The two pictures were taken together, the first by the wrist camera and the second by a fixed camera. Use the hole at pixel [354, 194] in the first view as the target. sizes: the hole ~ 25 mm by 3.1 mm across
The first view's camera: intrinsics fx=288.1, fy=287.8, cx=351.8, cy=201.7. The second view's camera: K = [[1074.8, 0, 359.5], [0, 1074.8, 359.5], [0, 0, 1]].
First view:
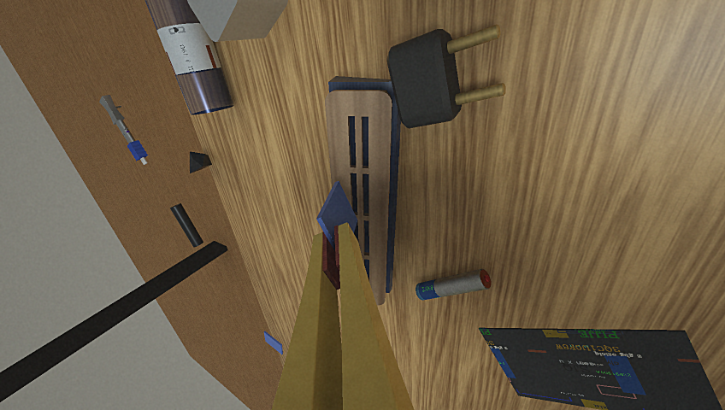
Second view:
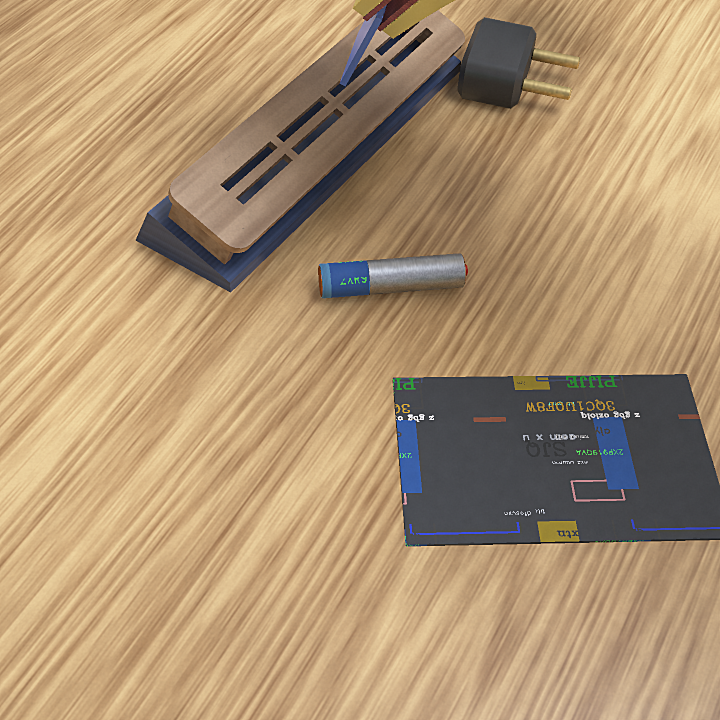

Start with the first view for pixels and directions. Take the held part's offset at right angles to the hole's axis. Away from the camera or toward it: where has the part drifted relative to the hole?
Away from it

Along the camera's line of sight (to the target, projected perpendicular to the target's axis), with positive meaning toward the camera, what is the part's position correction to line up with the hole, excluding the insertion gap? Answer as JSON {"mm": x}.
{"mm": 1}

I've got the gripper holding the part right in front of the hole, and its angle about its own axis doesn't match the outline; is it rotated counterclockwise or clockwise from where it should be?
It's rotated 21.3° counterclockwise from where it should be.

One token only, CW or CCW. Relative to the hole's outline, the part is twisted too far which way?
CCW

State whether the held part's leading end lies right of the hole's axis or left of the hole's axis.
left

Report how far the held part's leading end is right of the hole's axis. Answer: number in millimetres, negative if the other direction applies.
-2
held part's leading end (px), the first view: (346,201)
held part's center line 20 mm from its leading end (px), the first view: (337,224)
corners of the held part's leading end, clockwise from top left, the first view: (335,181), (338,180), (357,219), (354,220)
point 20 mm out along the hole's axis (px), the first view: (345,216)
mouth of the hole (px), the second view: (352,75)
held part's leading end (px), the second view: (351,59)
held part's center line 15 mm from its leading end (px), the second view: (367,29)
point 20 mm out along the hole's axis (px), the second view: (373,34)
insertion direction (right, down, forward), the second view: [-0.33, 0.42, 0.84]
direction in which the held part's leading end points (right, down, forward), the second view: [-0.35, 0.40, 0.84]
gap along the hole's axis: 6 mm
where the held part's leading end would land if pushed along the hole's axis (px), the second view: (345,71)
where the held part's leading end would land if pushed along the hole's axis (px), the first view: (349,195)

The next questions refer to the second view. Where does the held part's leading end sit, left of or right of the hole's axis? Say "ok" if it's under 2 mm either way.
left
